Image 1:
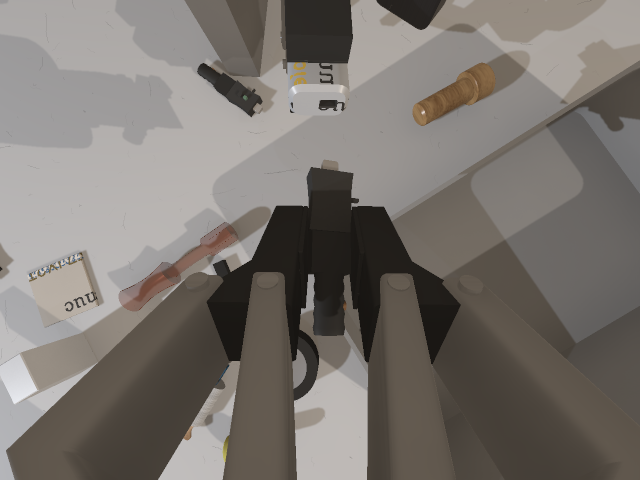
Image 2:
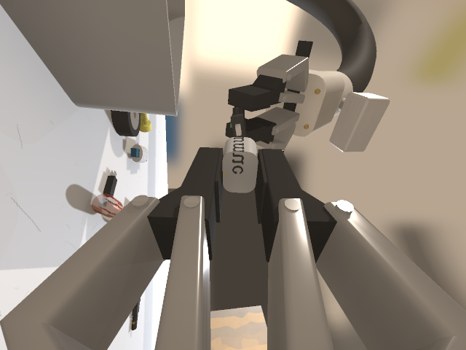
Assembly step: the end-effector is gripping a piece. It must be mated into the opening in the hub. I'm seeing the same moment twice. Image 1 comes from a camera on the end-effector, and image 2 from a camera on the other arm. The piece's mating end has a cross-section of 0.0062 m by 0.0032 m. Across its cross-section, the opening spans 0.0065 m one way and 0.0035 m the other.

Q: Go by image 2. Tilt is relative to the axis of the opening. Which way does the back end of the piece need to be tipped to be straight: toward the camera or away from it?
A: The back end needs to be tipped toward the camera.

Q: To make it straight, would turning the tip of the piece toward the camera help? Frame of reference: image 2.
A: No

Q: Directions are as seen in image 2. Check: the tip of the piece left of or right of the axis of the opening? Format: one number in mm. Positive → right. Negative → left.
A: -1.7

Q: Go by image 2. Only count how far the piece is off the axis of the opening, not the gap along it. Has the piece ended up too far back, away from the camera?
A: Yes

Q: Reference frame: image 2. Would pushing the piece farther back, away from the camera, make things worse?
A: Yes
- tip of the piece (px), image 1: [329, 162]
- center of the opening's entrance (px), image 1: [328, 104]
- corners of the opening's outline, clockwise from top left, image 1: [320, 100], [336, 100], [335, 107], [319, 107]
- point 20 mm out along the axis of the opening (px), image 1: [331, 148]
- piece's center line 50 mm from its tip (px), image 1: [329, 295]
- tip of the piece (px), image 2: [238, 131]
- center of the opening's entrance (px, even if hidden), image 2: [240, 150]
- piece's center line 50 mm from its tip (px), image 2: [240, 110]
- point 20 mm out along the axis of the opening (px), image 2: [240, 133]
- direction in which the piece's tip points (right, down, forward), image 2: [-0.06, 0.55, -0.83]
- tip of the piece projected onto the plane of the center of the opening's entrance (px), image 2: [237, 151]
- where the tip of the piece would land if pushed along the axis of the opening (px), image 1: [326, 107]
